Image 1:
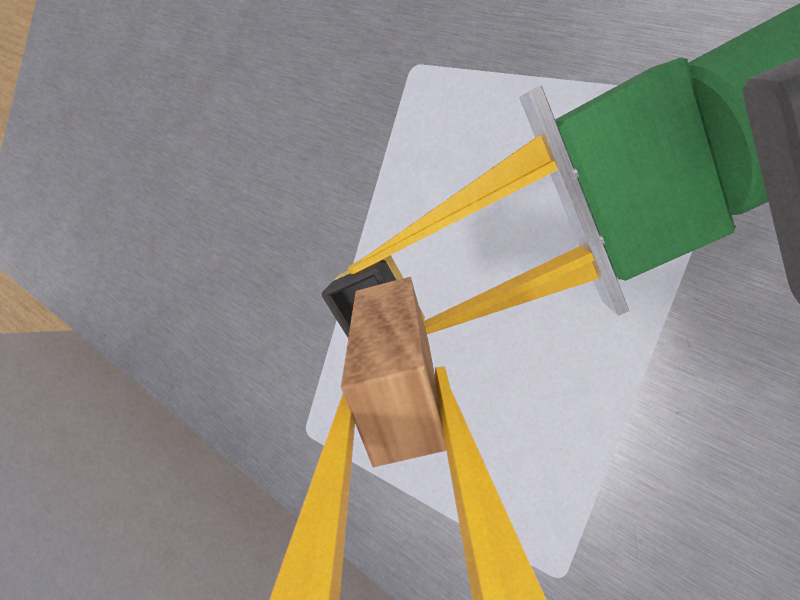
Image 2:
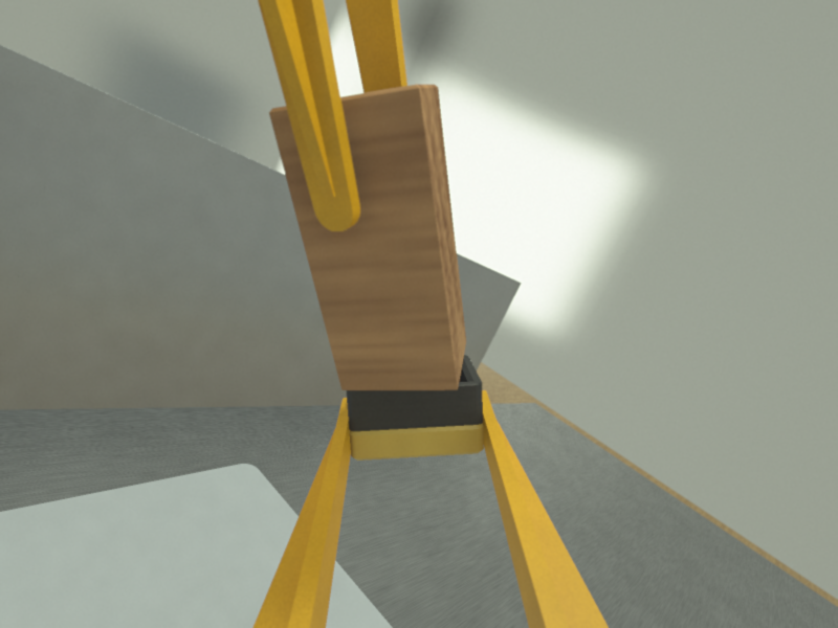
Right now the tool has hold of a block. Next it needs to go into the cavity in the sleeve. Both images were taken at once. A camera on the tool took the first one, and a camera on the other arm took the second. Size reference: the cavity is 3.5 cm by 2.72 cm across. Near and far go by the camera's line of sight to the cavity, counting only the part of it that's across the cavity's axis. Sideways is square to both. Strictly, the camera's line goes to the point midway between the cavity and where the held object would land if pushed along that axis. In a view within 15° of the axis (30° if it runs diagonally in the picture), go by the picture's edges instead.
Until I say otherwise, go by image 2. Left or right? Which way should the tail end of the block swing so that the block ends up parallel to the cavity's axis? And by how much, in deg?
Right, 6.0 deg
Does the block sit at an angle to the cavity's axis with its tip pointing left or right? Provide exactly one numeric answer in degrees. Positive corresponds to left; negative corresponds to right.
-6.0
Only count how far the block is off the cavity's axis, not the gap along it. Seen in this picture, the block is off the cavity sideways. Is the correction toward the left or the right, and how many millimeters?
Toward the right, 2 mm
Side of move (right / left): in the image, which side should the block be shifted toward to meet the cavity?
Right
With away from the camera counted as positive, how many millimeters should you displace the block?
16 mm
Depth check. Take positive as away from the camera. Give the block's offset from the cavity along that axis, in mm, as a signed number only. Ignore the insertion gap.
-16
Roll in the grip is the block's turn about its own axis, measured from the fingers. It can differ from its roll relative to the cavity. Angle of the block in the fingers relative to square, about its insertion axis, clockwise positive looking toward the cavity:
-13.3°
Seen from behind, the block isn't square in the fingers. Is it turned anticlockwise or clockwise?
anticlockwise
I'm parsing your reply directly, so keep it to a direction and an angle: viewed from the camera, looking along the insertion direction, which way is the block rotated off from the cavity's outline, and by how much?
clockwise 13.9°
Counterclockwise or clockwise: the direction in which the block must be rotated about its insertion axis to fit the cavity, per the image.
counterclockwise
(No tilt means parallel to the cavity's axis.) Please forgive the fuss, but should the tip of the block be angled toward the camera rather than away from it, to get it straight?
Yes
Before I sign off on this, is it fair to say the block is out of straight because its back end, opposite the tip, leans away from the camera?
No
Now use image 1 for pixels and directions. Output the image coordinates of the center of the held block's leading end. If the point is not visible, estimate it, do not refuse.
(393, 314)
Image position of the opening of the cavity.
(368, 316)
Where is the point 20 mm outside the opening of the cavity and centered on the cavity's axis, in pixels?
(354, 336)
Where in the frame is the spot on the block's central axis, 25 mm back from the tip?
(394, 340)
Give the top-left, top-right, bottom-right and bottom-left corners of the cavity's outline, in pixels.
(329, 296), (373, 277), (407, 336), (363, 352)
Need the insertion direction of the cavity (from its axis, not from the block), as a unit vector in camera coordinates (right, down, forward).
[0.25, -0.43, 0.87]
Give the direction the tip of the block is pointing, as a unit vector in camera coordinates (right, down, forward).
[-0.03, -0.41, 0.91]
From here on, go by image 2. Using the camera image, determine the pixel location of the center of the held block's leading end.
(407, 366)
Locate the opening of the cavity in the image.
(413, 370)
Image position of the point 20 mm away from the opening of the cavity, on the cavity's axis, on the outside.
(410, 314)
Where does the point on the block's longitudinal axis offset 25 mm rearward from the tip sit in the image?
(394, 293)
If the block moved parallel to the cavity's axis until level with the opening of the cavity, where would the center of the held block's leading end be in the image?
(409, 386)
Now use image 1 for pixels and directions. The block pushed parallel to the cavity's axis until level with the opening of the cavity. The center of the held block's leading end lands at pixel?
(396, 308)
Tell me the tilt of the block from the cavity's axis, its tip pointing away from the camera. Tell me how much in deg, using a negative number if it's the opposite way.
10.2
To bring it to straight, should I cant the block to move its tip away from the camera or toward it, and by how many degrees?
Tip toward the camera, 10.2°
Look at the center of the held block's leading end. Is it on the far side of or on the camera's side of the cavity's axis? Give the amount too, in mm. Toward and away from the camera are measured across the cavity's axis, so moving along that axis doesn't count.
Camera's side, 13 mm
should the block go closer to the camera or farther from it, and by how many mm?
farther from the camera, 13 mm
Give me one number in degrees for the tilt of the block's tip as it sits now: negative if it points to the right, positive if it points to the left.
+13.2°
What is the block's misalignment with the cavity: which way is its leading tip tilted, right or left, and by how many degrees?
Left, 13.2 degrees
